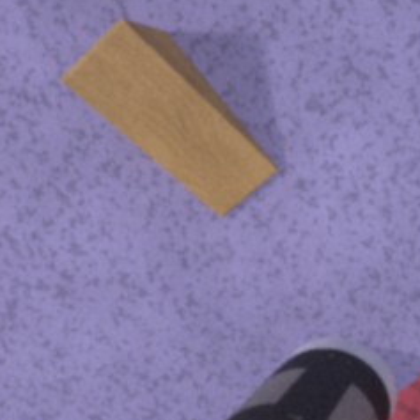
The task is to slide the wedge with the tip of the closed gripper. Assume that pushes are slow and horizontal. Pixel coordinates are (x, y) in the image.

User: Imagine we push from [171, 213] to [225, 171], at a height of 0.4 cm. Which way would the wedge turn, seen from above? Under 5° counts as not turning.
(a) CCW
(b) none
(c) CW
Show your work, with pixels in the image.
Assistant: In the image, it goes mostly right.
The center of mass is at [167, 108]. Projected to the push's height, it's at [175, 108].
The push's line passes below the center of mass.
Pushing right, below the center of mass, turns it counterclockwise.
Answer: a
